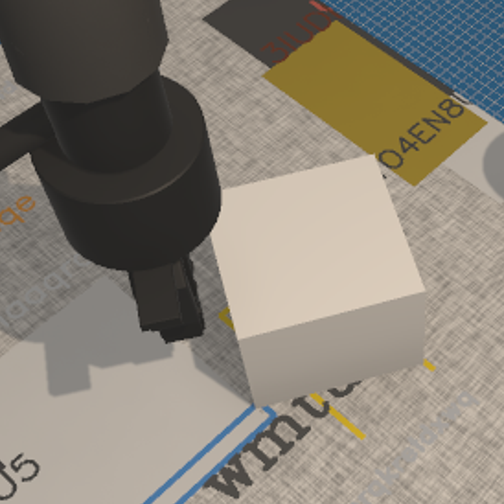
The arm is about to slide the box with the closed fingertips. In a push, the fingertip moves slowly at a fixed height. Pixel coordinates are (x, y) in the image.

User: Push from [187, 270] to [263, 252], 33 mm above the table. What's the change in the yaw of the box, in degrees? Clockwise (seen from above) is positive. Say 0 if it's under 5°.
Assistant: 11
